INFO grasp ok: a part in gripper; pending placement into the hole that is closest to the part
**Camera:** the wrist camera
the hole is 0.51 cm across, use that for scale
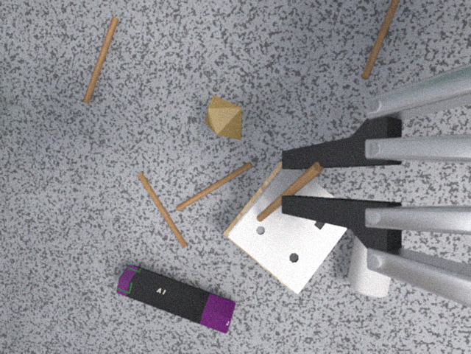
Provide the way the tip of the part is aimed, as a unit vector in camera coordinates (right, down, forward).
[-0.28, 0.45, 0.85]
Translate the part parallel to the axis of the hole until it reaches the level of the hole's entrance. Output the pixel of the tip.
(259, 218)
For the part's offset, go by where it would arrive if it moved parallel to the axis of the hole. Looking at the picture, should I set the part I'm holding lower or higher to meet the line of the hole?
lower
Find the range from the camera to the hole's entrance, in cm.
17.8 cm
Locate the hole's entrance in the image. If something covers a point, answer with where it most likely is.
(260, 230)
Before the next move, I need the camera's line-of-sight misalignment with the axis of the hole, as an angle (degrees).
8.5 deg
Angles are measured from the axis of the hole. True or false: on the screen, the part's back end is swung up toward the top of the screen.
True
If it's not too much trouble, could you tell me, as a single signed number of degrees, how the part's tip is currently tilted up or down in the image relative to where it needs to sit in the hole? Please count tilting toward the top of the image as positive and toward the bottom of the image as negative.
-20.8°
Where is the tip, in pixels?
(259, 218)
